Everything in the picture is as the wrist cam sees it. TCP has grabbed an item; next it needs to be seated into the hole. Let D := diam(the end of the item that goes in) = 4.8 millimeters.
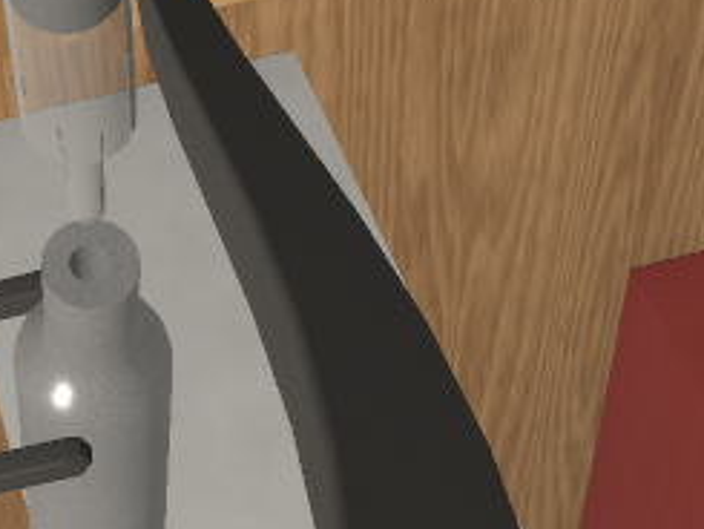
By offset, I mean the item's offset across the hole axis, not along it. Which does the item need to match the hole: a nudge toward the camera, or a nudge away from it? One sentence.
It needs a nudge away from the camera.
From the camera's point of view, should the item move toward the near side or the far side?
Toward the far side.
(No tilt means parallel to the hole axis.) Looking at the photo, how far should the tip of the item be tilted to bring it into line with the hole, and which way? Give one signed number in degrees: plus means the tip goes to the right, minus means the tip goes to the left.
-2°
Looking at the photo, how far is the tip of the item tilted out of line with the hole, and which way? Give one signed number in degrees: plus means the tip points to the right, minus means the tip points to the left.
2°
